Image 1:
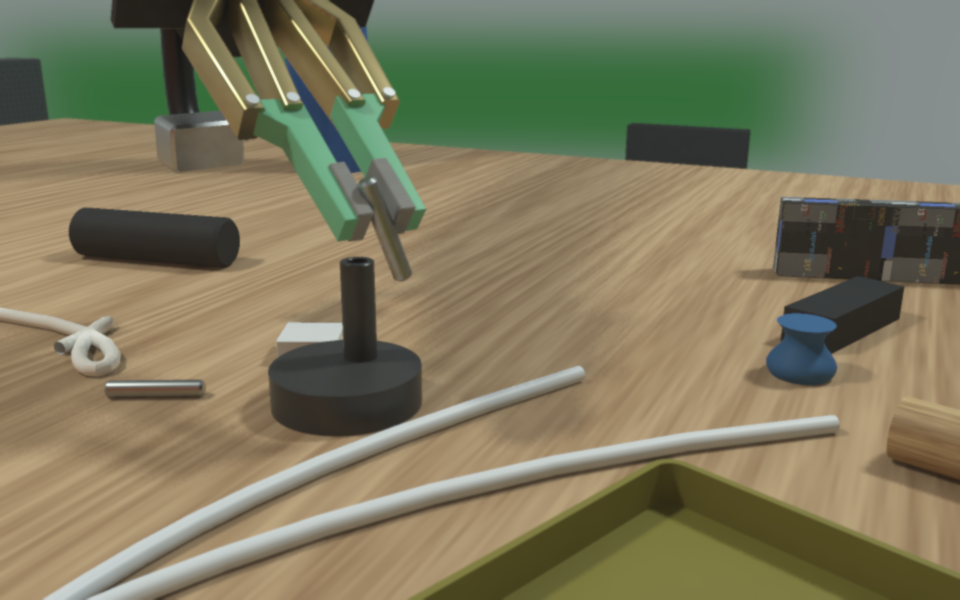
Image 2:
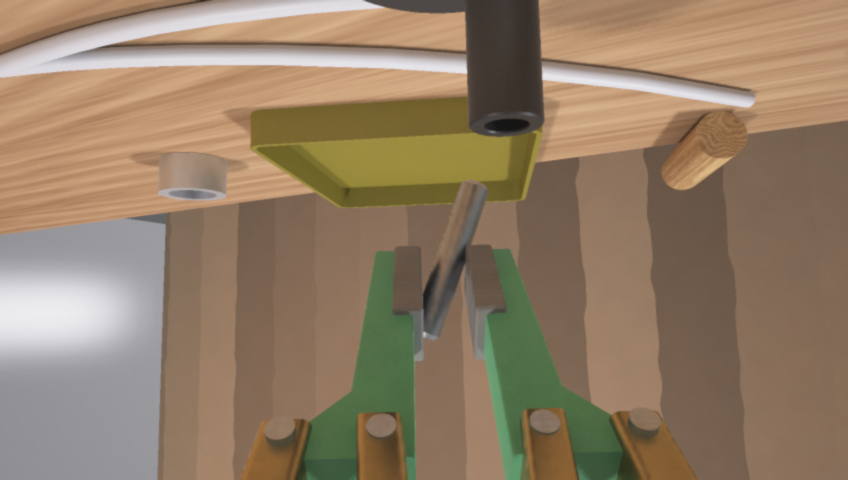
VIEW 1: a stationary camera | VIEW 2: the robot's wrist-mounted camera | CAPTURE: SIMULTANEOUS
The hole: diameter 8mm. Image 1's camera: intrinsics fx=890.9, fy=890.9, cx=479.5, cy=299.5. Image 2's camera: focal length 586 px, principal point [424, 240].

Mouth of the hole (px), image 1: [356, 260]
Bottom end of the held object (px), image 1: [404, 278]
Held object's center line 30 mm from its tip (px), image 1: [374, 202]
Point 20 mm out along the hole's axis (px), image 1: [354, 210]
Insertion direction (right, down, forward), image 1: [0.00, 0.95, 0.31]
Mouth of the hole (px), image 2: [506, 126]
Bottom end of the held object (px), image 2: [476, 183]
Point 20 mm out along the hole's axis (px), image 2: [510, 237]
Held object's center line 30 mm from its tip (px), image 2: [436, 301]
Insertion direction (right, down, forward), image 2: [-0.02, -0.99, 0.12]
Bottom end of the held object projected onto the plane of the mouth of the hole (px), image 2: [476, 174]
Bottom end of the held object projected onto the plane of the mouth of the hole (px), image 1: [404, 284]
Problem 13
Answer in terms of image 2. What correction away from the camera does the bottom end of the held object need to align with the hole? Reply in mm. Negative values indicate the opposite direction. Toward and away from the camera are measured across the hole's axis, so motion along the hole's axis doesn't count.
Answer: -36.8
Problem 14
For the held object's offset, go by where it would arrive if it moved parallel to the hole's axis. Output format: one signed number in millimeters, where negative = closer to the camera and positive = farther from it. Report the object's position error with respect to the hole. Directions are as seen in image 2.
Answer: 36.8
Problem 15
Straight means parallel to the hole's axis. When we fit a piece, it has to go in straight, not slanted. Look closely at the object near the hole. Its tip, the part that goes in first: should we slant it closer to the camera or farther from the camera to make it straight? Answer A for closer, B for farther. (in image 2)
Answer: A
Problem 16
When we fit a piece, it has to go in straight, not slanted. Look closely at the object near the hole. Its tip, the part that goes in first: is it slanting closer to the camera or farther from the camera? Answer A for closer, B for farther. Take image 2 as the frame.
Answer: B
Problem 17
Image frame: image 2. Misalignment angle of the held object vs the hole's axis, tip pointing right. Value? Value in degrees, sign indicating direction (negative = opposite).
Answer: 19.8
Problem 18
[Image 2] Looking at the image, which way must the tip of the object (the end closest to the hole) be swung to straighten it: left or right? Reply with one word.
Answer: left
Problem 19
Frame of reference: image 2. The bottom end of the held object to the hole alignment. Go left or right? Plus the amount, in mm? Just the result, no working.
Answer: Right, 6.5 mm
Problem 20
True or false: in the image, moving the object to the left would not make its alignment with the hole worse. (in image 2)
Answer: False
